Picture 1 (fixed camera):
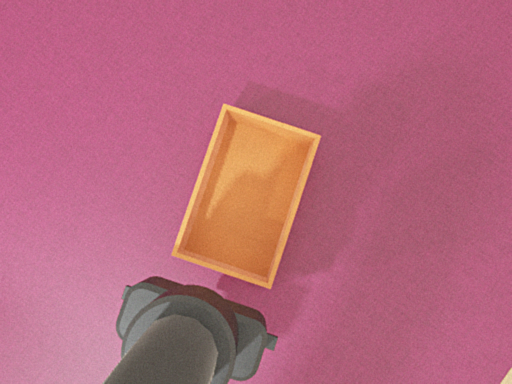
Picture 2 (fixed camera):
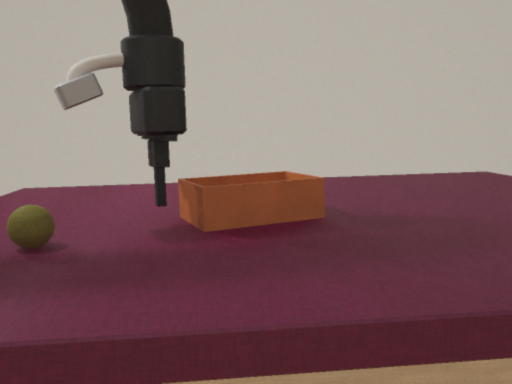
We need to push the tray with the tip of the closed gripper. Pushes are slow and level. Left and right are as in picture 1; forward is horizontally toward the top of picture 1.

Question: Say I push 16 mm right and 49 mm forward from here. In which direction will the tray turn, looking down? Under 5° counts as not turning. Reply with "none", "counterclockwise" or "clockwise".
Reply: none
